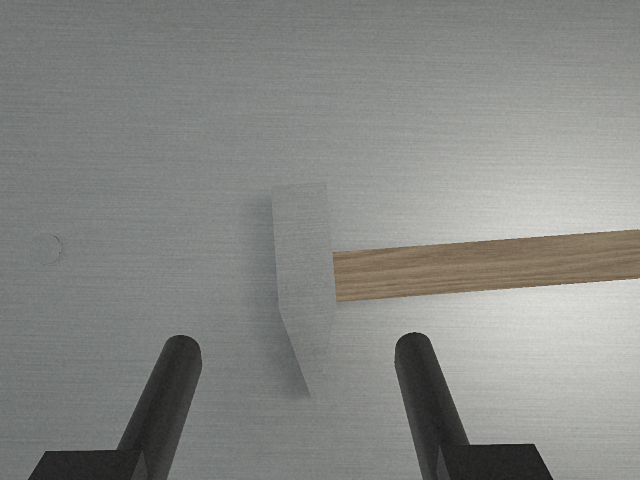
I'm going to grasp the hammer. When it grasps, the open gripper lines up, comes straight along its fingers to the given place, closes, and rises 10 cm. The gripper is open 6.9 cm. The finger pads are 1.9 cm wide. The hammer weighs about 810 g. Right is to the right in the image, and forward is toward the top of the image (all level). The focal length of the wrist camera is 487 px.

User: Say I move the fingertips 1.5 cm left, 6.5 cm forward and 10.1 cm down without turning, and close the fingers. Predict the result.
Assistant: It swings in the fingers, since they grip too far from its center of mass.

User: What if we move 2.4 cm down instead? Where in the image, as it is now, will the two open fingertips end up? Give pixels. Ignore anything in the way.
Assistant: (215, 349) and (384, 347)

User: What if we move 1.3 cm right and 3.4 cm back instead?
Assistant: (237, 457) and (434, 454)

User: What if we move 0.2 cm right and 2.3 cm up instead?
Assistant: (191, 366) and (414, 363)
